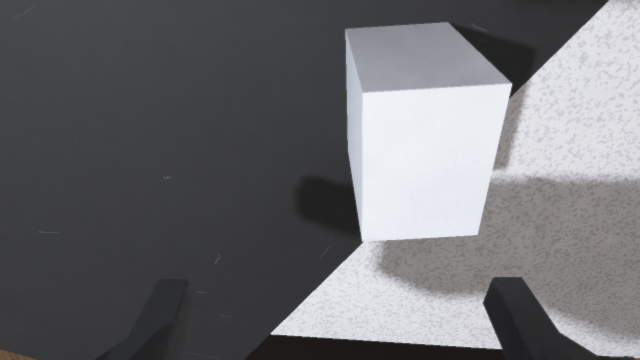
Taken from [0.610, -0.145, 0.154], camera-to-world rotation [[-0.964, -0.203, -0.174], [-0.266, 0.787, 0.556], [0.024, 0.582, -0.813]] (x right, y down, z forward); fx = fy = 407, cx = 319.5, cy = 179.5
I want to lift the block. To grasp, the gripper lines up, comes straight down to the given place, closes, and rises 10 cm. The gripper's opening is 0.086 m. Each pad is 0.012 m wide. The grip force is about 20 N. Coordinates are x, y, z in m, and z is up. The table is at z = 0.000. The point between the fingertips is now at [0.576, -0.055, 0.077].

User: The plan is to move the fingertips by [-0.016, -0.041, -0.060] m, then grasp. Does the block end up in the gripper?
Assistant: Yes
